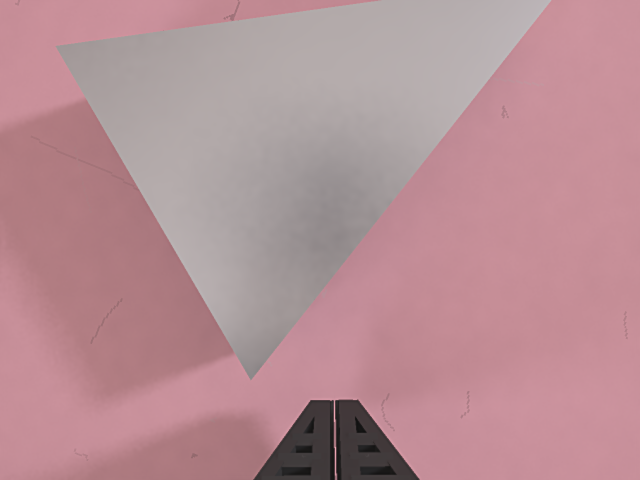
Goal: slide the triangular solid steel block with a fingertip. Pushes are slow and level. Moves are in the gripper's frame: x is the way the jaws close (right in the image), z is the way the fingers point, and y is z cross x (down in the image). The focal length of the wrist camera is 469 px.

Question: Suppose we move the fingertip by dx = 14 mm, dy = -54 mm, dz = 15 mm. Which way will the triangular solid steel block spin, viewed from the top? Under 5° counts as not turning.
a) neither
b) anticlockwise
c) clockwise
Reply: b

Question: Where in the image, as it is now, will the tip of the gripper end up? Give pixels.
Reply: (402, 138)
